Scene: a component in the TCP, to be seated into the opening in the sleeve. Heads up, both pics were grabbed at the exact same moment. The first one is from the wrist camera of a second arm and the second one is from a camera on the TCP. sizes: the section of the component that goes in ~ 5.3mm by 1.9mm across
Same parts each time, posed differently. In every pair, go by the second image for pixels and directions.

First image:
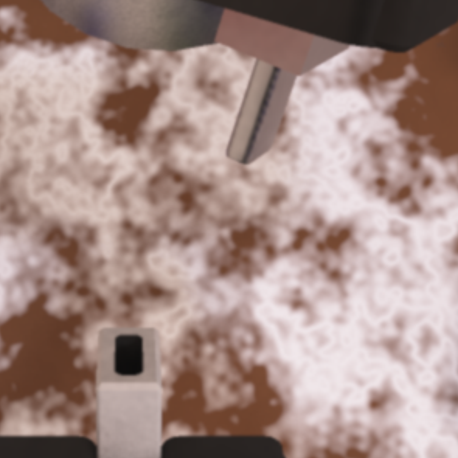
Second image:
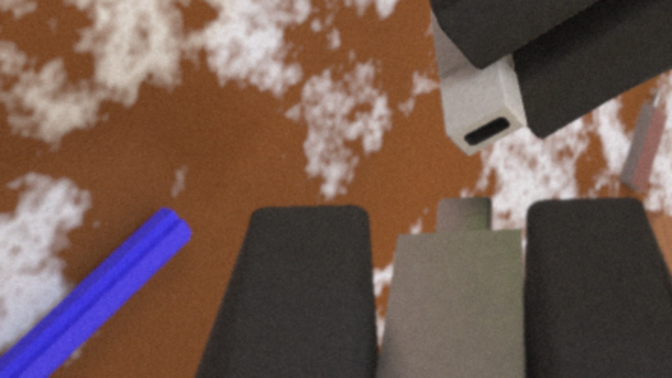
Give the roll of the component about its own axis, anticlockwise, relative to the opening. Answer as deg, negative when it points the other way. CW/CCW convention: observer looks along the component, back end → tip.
-28

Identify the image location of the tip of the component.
(465, 205)

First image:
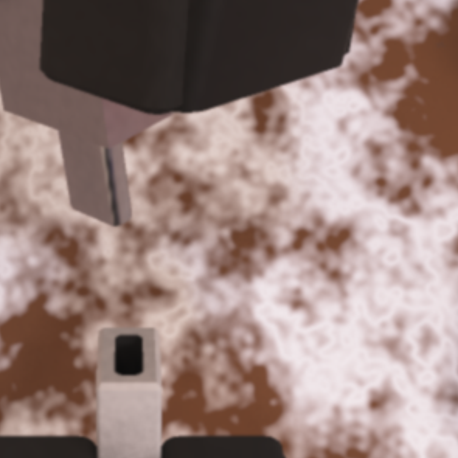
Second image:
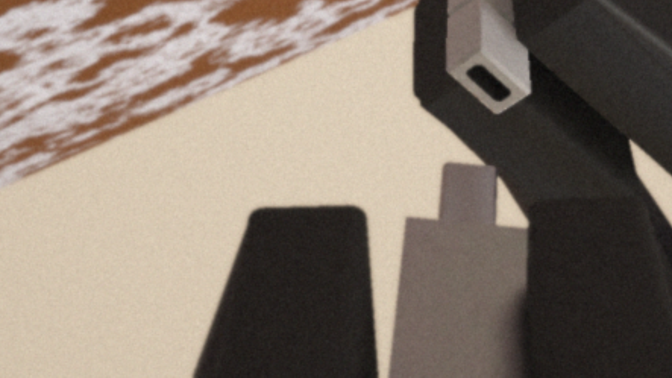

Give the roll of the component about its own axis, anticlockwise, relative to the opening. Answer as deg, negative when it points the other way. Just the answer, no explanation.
44

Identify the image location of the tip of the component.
(469, 169)

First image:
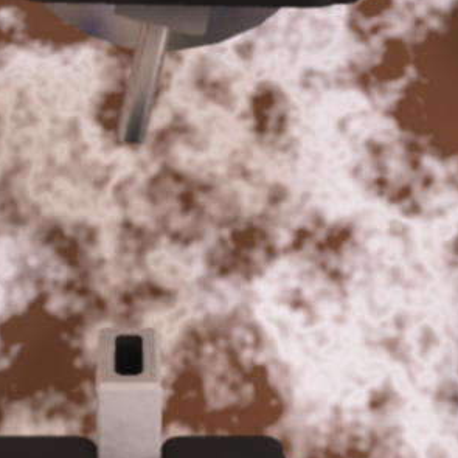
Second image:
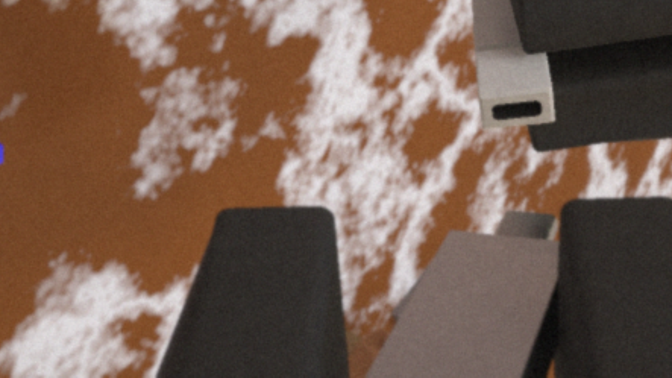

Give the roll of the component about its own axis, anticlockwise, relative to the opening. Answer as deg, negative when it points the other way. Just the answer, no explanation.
-1

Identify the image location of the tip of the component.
(530, 220)
